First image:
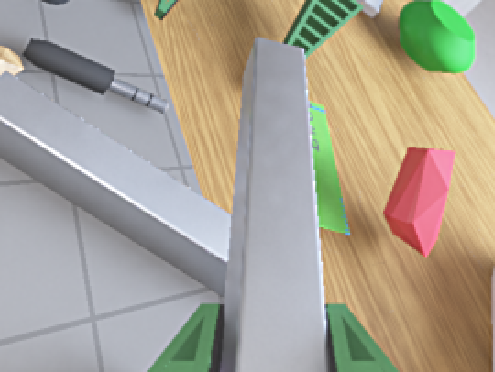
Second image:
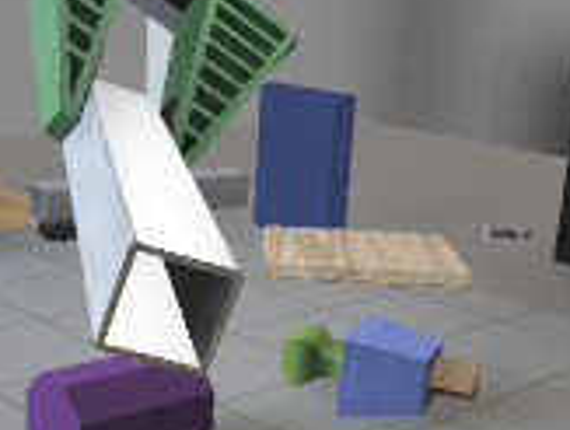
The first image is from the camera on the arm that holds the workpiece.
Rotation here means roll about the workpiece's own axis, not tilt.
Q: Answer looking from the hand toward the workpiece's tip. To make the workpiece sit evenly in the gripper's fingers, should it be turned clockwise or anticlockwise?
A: Anticlockwise
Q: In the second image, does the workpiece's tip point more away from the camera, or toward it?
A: Toward
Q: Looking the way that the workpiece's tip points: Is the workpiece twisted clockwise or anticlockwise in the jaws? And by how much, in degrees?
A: 16° clockwise
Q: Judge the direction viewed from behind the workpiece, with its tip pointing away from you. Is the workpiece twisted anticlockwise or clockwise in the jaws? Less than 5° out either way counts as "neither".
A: Clockwise
